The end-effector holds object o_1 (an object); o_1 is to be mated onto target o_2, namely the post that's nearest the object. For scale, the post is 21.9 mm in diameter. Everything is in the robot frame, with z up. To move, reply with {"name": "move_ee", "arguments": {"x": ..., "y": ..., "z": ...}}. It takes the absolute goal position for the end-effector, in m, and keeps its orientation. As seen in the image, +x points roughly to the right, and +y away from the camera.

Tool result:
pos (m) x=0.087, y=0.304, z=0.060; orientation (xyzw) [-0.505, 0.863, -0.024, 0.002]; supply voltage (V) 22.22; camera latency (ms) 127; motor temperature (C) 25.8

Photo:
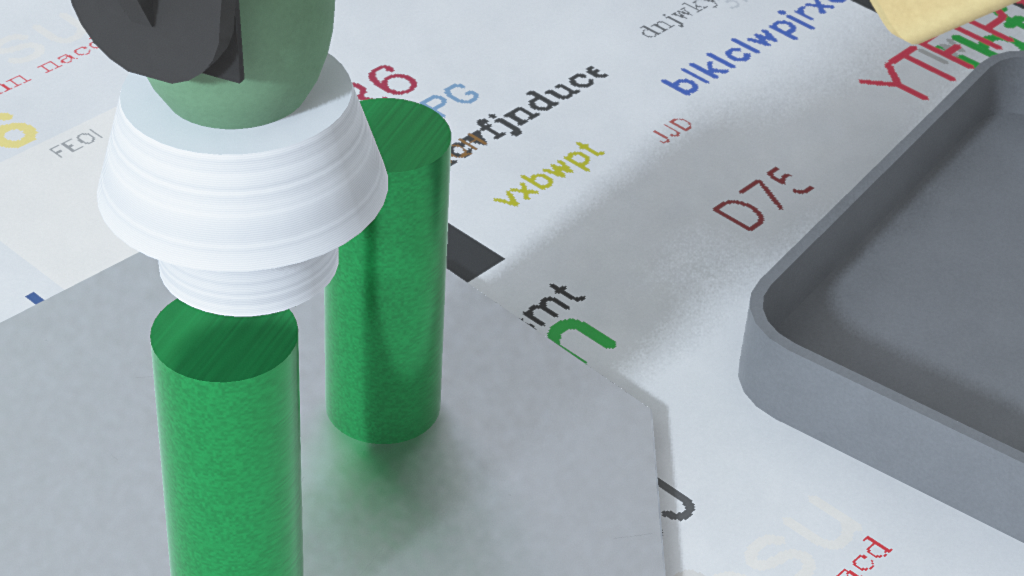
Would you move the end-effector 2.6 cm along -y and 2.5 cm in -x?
{"name": "move_ee", "arguments": {"x": 0.062, "y": 0.278, "z": 0.060}}
